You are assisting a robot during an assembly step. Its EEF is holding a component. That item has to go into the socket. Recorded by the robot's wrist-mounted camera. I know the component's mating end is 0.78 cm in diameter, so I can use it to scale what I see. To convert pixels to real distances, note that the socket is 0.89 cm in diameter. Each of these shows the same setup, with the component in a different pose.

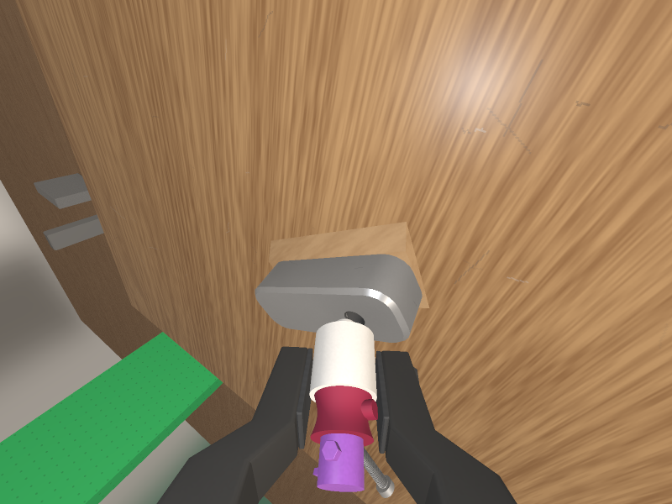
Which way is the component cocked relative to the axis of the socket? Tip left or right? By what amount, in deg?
Left, 22°

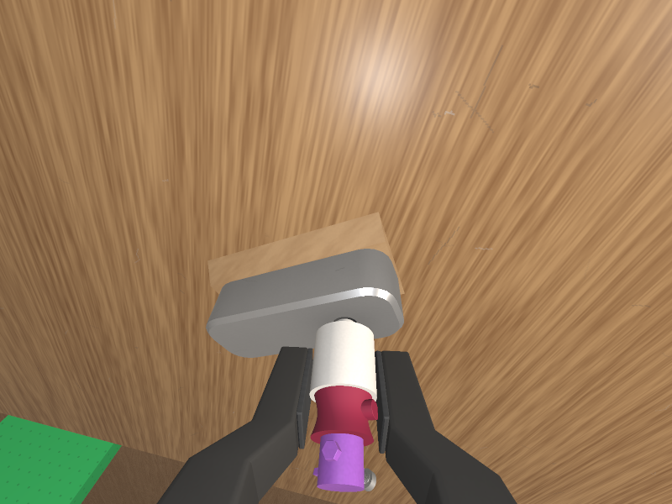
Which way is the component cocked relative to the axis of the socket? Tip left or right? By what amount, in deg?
0°

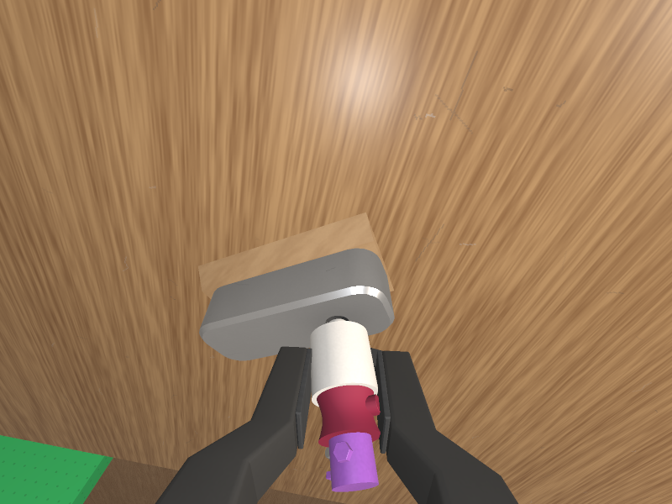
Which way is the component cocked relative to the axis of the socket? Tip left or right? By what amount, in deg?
Left, 5°

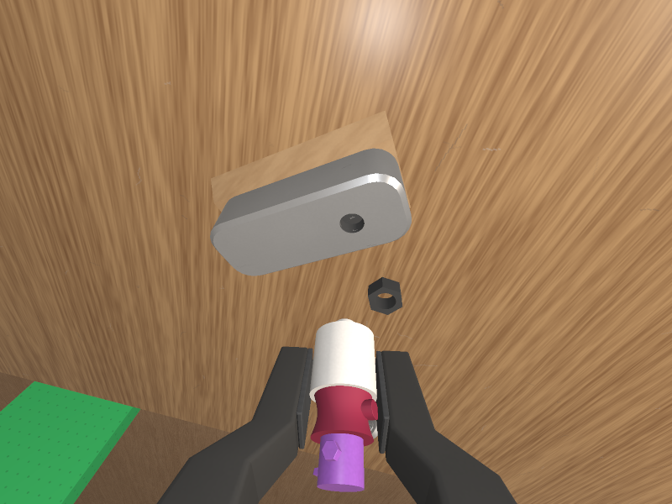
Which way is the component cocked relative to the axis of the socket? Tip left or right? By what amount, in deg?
0°
